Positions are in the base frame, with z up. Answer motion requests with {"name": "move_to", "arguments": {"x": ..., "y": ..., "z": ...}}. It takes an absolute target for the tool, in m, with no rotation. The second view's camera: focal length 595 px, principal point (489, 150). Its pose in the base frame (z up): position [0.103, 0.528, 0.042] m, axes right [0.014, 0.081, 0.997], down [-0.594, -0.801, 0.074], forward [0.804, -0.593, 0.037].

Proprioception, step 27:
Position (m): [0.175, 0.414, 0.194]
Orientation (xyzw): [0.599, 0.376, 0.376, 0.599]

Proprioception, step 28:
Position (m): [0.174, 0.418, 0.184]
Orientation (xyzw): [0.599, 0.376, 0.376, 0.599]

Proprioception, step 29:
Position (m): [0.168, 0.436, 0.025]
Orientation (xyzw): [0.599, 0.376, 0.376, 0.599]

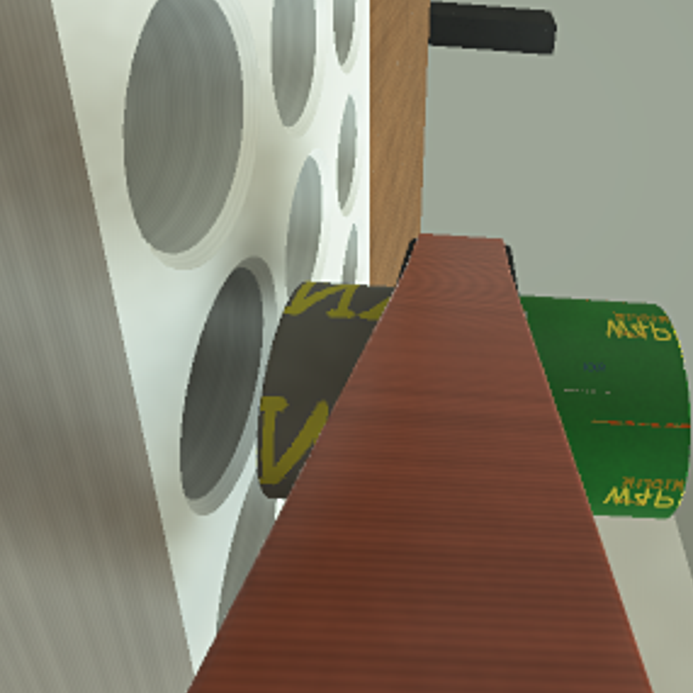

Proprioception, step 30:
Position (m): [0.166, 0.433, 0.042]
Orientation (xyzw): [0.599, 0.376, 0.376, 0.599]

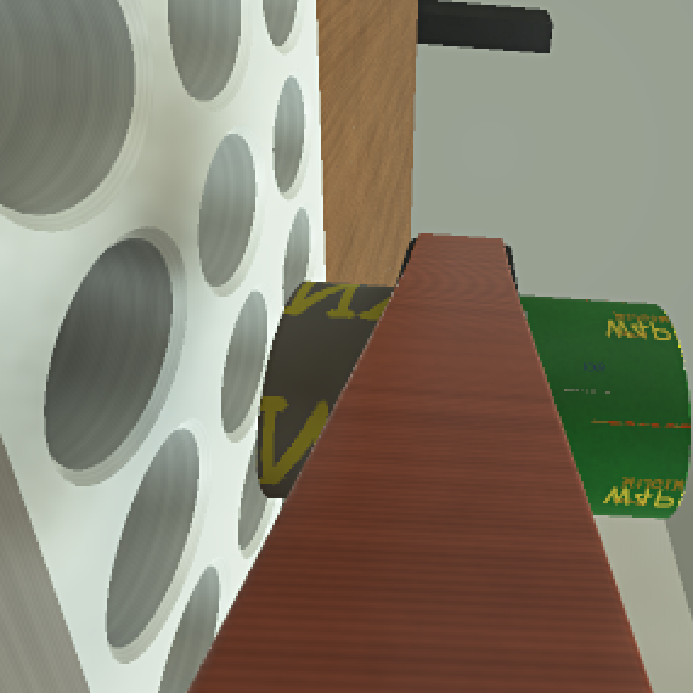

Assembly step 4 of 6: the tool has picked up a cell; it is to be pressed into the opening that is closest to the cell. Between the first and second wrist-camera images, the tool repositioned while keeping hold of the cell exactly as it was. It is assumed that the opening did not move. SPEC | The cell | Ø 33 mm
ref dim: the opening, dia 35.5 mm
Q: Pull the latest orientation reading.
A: [0.599, 0.376, 0.376, 0.599]
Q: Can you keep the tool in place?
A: {"name": "move_to", "arguments": {"x": 0.166, "y": 0.433, "z": 0.042}}
